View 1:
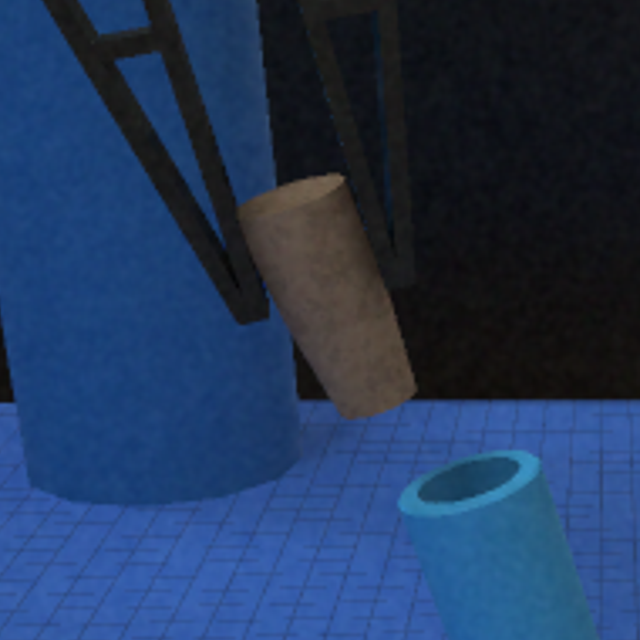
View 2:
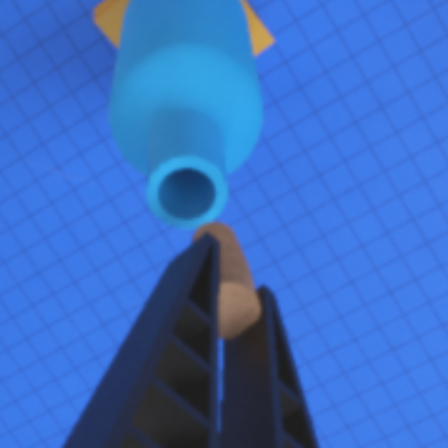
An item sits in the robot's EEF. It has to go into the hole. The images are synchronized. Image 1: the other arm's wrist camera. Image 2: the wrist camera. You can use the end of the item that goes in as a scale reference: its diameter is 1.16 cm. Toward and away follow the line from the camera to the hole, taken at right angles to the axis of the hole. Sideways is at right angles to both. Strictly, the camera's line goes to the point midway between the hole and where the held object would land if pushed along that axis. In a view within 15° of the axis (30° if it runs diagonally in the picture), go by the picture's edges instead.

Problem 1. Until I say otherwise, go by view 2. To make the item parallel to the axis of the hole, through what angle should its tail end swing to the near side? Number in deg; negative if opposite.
1

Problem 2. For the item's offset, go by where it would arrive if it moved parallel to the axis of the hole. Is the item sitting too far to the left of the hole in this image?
No

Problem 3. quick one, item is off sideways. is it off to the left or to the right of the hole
to the right

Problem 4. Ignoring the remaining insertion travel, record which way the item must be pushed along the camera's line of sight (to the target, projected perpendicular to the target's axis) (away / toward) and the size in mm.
Toward, 4 mm

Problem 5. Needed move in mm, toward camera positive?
4 mm
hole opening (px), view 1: [469, 479]
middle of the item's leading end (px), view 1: [378, 400]
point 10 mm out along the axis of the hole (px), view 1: [441, 402]
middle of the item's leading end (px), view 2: [214, 240]
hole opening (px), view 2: [186, 194]
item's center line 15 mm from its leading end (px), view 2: [221, 282]
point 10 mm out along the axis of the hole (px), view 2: [187, 217]
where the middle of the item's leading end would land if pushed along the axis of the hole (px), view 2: [212, 210]
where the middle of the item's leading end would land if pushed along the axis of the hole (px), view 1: [415, 500]
